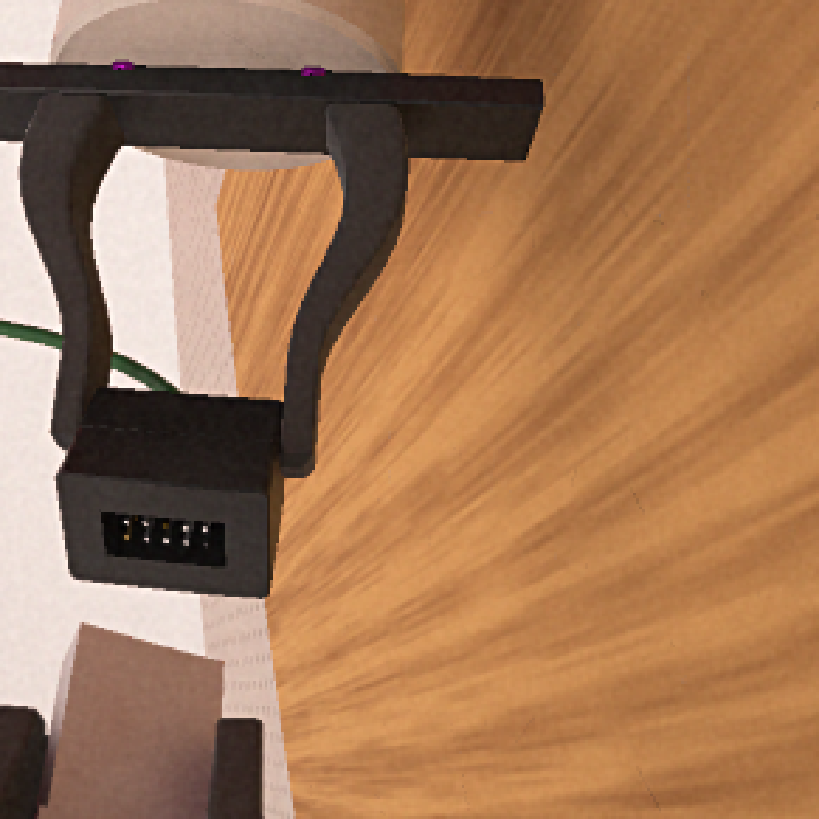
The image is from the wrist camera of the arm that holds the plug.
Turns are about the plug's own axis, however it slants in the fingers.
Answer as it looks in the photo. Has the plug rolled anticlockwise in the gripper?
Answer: No
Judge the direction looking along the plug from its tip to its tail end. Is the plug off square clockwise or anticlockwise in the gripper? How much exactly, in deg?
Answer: 22.4° anticlockwise
